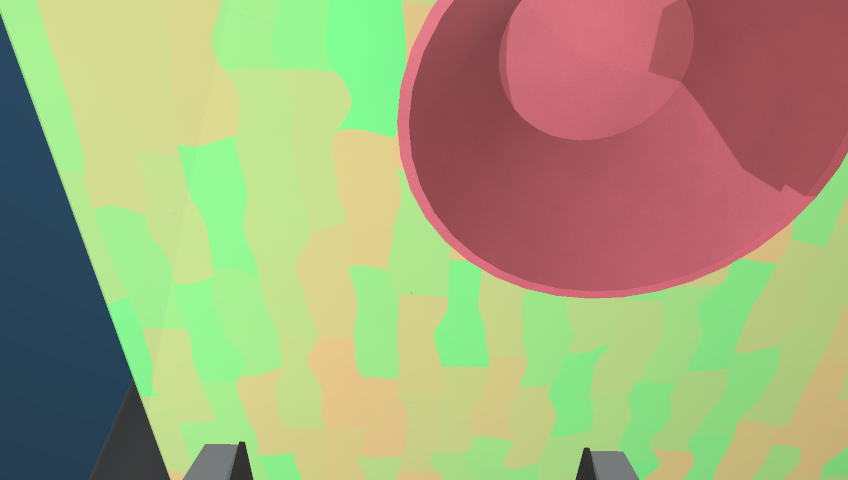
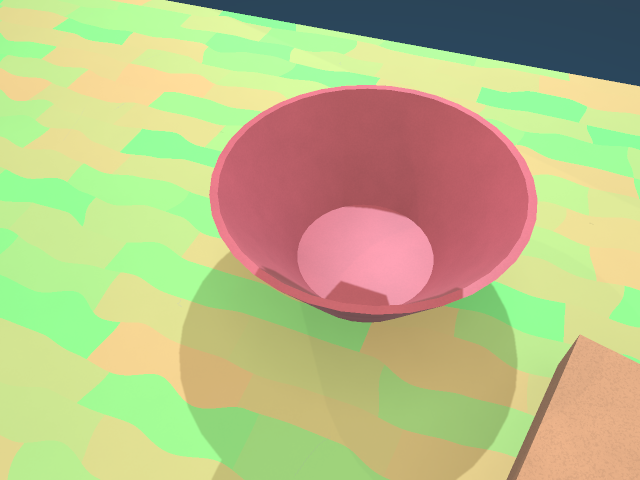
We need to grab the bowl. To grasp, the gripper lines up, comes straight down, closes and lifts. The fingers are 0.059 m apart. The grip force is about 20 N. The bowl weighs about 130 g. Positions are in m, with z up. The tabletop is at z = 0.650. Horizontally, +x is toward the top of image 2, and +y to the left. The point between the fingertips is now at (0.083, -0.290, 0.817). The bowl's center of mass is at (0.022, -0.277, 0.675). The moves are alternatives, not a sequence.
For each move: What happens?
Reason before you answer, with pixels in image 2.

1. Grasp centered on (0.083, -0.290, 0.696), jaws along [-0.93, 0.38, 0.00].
Open fingertips: (368, 145) and (403, 80)
Their height above the table: 0.046 m
Way in: clear.
The fingers overlap it by 0.011 m from their tips.
Width at the pads: 0.012 m
Once gripped, the pads press on it about 15° from head-on.
Weight: about 130 g
Center of mass: (367, 225), 0.064 m horizontally from the middle of where it's gripped
That's more twist than the pads can resist.
Answer: It swings in the fingers, since they grip too far from its center of mass.

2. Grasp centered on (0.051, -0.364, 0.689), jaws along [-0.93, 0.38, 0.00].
Open fingertips: (534, 200) and (549, 124)
Their height above the table: 0.039 m
Way in: a finger hits the bowl at (529, 177).
Answer: A finger hits the bowl on the way in.
